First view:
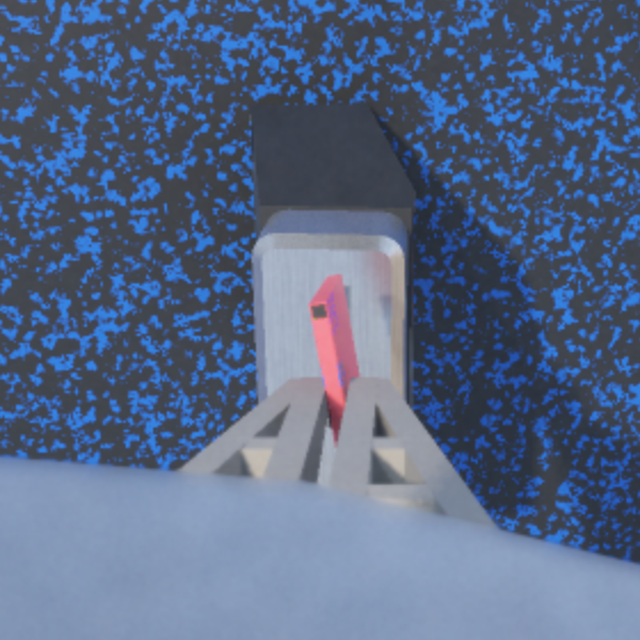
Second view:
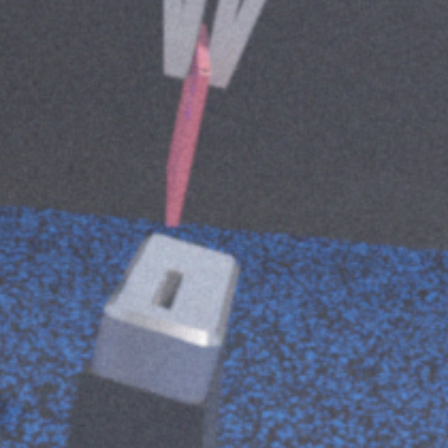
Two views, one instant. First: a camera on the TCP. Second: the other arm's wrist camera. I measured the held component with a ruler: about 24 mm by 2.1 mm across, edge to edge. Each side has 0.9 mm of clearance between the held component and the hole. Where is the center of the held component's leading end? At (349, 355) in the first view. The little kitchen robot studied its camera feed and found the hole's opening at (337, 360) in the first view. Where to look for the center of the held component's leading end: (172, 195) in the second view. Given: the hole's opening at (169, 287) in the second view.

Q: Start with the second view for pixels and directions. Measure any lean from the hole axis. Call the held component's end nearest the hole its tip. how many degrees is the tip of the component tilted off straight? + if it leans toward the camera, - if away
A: -14°
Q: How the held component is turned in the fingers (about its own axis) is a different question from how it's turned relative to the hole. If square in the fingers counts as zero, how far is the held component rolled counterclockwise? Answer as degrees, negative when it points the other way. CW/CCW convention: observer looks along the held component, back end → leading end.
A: +10
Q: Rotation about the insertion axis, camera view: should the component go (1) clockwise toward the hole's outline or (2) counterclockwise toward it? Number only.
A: 1
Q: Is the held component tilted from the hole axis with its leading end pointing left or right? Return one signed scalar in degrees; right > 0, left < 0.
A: +3
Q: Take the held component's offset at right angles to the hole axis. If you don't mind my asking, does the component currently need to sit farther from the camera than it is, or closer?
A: farther
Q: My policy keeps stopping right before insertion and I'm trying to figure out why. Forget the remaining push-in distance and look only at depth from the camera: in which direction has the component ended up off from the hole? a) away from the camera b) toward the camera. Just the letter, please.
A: b
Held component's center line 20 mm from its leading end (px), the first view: (341, 382)
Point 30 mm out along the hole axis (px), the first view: (317, 445)
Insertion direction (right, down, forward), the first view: [0.04, -0.36, 0.93]
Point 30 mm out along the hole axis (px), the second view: (206, 157)
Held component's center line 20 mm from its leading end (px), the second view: (190, 105)
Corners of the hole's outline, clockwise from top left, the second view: (168, 267), (185, 272), (170, 309), (152, 304)
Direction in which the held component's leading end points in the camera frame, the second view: [-0.16, 0.82, 0.55]
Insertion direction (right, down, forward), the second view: [-0.24, 0.91, 0.34]
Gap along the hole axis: 23.0 mm
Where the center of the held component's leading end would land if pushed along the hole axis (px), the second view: (143, 298)
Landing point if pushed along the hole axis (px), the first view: (361, 299)
